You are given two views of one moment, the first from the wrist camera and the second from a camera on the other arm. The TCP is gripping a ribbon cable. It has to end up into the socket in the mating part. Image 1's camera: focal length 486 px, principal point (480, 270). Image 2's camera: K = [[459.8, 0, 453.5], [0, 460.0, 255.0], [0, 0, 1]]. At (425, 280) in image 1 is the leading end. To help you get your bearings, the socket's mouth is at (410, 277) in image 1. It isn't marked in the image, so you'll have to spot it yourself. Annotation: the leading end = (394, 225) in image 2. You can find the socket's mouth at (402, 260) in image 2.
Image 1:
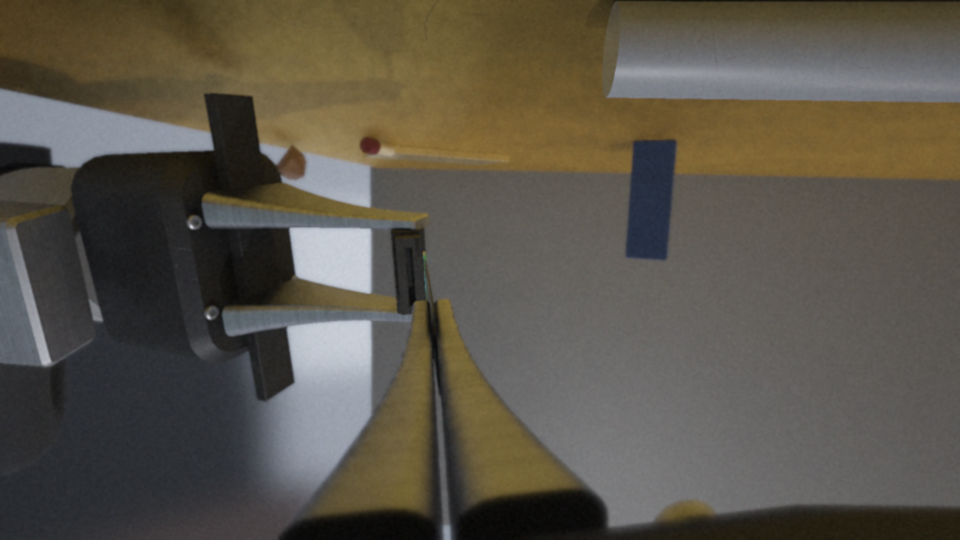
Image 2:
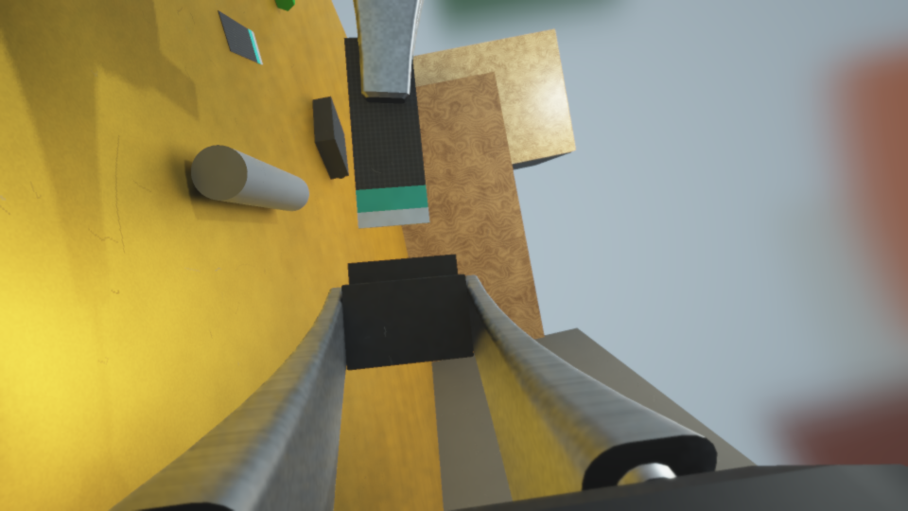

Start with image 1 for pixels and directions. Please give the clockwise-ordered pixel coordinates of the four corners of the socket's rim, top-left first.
(405, 247), (411, 247), (415, 305), (409, 305)
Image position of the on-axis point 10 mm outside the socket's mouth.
(410, 286)
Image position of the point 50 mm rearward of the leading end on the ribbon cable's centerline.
(436, 348)
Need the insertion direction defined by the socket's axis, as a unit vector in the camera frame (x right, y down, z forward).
[-0.13, -0.26, 0.96]
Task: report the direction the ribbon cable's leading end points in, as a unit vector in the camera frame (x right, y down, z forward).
[-0.15, -0.25, 0.96]
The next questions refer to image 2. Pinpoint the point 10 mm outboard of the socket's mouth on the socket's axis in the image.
(399, 220)
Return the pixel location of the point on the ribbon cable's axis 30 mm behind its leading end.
(384, 115)
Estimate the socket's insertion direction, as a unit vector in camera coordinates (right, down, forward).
[0.10, 0.98, -0.15]
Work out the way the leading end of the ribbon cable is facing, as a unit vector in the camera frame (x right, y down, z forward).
[0.11, 0.98, -0.16]
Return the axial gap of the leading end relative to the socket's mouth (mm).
9.9 mm
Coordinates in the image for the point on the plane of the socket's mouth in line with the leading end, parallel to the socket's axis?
(397, 264)
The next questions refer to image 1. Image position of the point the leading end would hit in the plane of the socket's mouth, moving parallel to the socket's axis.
(425, 272)
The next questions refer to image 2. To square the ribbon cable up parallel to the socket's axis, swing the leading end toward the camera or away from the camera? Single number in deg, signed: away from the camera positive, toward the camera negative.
1
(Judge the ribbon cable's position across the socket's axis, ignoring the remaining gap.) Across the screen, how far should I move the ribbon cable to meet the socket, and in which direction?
1.3 mm to the right
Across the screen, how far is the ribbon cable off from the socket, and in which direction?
1.3 mm to the left
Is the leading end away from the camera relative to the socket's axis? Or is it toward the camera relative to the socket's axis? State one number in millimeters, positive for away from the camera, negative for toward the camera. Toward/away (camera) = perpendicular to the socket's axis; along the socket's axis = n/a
4.8
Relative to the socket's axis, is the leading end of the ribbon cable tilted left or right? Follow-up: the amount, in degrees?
0°
